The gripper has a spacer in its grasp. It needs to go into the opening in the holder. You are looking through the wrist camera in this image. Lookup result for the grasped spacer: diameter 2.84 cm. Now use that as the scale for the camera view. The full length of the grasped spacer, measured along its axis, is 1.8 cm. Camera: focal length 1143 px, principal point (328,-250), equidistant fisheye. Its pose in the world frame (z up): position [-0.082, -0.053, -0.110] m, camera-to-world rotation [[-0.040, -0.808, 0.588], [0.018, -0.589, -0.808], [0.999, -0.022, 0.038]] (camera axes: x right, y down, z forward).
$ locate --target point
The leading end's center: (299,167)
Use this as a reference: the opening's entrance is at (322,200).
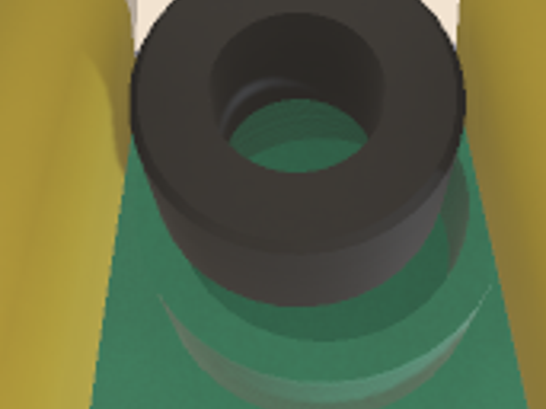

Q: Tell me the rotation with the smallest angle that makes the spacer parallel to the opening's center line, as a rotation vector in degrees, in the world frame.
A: [0, 0, 0]
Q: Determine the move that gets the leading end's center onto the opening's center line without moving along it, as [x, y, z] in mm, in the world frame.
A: [-0.3, 0.0, 2.3]
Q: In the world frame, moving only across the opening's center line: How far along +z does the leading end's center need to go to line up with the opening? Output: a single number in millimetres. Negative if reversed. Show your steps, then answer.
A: Move right ≈ 2.3 mm, along [-0.03, 0.00, 1.00]
Move to the far side ≈ -0.3 mm, along [0.99, -0.10, 0.03]
z: 2.3 × 1.0 + -0.3 × 0.03 = 2.3 mm
So: 2.3
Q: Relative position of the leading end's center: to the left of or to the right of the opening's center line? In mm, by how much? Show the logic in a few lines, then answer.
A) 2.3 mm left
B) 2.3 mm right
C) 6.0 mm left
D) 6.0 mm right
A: Leading end at (299,167), opening at (322,200)
Gap along the axis ≈ 9.1 mm
Pushed straight in, it lands at (300,198)
Its miss has a component of 22.3 px left
Scale that way ≈ 9.64 px/mm
Offset = 22.3 / 9.64 = 2.3 mm
So: A
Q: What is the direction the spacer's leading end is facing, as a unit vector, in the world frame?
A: [-0.10, -0.99, 0.00]
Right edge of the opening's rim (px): (468,198)
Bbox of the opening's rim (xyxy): [176, 71, 469, 340]
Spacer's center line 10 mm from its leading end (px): (298,128)
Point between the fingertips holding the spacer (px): (295,40)
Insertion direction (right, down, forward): [-0.01, 0.67, 0.74]
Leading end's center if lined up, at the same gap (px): (323,170)
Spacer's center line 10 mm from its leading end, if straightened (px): (298,128)
